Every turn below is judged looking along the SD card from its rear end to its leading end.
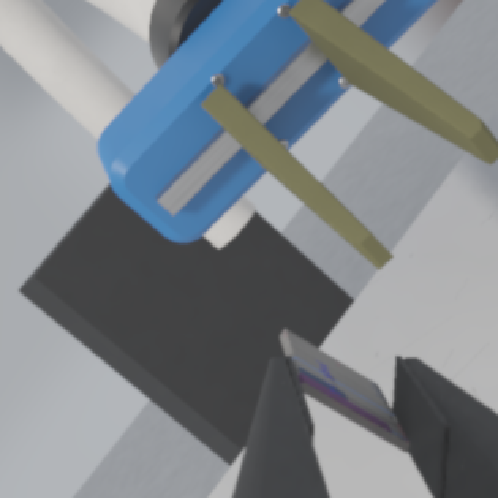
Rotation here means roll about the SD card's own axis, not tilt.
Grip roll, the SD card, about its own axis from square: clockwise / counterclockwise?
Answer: clockwise

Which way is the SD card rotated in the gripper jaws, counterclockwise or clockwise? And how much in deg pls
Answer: 32° clockwise
